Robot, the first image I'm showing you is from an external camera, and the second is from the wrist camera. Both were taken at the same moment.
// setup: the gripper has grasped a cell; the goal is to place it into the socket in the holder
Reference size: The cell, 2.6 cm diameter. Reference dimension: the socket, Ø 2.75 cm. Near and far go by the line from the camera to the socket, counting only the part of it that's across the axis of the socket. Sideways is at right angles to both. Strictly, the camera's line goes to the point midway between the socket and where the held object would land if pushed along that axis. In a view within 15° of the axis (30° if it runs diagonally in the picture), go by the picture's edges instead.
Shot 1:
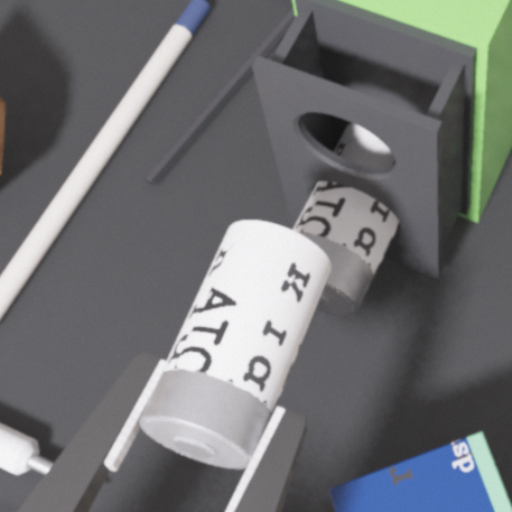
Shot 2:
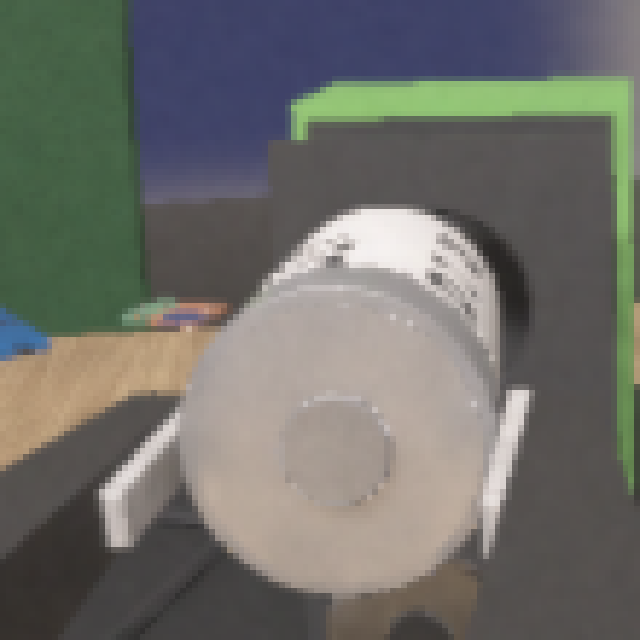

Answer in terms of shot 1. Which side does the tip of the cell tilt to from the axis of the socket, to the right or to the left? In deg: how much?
4.0° left
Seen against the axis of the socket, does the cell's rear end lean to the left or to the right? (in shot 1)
Right
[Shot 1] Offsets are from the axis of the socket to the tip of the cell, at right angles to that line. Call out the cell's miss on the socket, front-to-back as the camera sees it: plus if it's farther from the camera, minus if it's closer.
-8.2 mm
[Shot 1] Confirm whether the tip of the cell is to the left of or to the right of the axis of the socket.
Left
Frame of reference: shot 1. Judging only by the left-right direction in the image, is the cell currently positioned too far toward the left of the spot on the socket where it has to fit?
Yes
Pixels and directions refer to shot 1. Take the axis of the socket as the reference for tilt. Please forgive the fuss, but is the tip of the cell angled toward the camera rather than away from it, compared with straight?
No
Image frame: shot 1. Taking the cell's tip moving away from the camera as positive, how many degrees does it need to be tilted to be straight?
-4.9°
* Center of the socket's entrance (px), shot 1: [344, 146]
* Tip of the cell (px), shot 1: [280, 249]
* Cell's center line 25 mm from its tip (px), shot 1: [239, 342]
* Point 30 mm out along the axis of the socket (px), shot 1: [293, 244]
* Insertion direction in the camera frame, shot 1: [0.36, -0.81, 0.46]
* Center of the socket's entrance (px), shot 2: [433, 311]
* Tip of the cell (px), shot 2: [387, 319]
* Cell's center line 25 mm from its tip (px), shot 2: [366, 372]
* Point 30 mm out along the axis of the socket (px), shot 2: [398, 375]
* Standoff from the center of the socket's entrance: 35.5 mm
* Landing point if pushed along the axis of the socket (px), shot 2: [431, 252]
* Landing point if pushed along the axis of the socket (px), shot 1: [342, 130]
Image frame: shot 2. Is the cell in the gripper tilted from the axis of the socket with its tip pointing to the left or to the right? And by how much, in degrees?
2.6° left
